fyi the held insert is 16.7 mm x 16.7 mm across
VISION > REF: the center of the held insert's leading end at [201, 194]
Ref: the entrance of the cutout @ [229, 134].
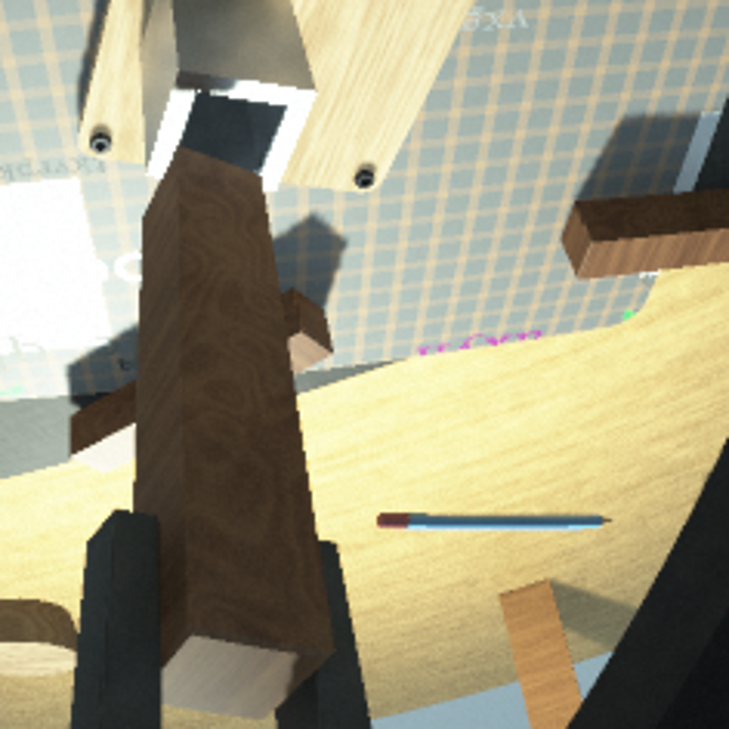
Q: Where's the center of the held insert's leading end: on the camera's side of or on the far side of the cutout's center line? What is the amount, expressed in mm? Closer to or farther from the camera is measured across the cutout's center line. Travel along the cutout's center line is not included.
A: far side, 5.3 mm

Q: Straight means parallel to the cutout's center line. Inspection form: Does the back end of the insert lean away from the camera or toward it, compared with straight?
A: The back end leans 13.3° toward the camera.

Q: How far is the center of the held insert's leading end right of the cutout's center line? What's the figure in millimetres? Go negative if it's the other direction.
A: -6.7

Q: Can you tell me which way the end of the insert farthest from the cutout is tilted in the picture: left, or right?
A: Left

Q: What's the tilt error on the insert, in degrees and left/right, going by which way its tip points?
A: 1.6° right

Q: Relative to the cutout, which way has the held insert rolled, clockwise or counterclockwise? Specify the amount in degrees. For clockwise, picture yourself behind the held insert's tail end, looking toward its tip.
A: clockwise, 9.6 degrees

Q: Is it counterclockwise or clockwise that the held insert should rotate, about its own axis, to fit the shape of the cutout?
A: counterclockwise

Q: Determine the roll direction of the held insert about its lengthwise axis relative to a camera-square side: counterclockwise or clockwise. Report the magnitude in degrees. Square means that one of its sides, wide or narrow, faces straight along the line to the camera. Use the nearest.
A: clockwise, 26.2 degrees

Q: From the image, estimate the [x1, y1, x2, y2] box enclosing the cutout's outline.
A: [174, 93, 287, 173]

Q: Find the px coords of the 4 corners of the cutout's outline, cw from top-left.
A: [196, 93], [287, 106], [259, 173], [174, 162]

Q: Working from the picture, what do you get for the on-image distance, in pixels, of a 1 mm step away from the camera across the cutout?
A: 4.0

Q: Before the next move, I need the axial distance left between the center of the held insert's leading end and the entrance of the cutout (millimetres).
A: 9.3 mm

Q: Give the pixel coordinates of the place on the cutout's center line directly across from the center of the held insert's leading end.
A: [235, 169]

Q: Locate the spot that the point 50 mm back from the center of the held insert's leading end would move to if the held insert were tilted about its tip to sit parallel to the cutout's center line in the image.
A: [229, 428]
